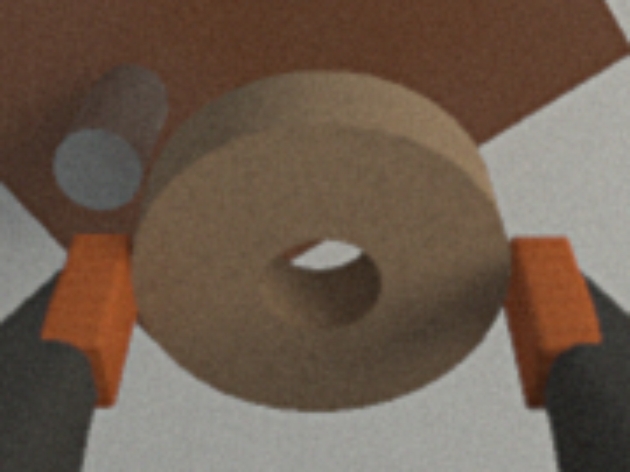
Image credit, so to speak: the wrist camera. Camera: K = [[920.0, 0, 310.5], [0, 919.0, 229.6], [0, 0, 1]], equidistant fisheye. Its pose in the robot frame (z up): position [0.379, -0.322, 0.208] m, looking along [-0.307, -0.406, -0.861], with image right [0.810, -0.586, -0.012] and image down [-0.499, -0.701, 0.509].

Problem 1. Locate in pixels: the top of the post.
[97, 170]

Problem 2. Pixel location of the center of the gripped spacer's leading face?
[319, 225]

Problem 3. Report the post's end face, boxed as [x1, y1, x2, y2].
[54, 129, 141, 209]

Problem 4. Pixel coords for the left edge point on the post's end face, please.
[54, 159]

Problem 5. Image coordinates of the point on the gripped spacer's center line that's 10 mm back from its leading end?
[321, 273]

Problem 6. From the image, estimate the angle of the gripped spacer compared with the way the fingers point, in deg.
3

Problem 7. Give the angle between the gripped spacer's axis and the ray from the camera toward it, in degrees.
38

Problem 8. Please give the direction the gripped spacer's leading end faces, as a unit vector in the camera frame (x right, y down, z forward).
[-0.02, -0.61, 0.79]

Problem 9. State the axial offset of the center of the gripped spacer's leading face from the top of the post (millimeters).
11.9

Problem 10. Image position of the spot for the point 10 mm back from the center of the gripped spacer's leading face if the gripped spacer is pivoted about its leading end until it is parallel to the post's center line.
[318, 265]

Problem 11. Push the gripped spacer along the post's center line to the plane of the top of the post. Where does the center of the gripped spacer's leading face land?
[319, 185]

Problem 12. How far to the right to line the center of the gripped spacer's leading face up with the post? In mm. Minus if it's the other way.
-33.0

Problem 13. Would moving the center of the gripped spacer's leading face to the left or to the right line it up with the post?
Left

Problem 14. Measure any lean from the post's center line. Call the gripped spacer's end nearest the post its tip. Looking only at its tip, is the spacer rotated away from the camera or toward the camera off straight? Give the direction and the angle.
Toward the camera, 7°

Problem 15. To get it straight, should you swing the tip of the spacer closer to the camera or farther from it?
farther

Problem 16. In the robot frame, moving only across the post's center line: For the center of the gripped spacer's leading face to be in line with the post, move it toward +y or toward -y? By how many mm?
21.7 mm +y

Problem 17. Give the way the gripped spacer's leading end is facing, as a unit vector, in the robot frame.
[0.05, 0.12, -0.99]

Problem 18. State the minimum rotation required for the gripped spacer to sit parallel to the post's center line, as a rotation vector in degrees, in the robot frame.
[-7, 3, 0]

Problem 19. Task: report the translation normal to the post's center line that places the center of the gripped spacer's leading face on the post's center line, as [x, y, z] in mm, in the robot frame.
[-25.7, 21.7, 0.0]

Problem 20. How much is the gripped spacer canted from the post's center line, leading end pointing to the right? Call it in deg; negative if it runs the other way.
-4

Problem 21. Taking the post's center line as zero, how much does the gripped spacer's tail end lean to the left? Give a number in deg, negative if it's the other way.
-4
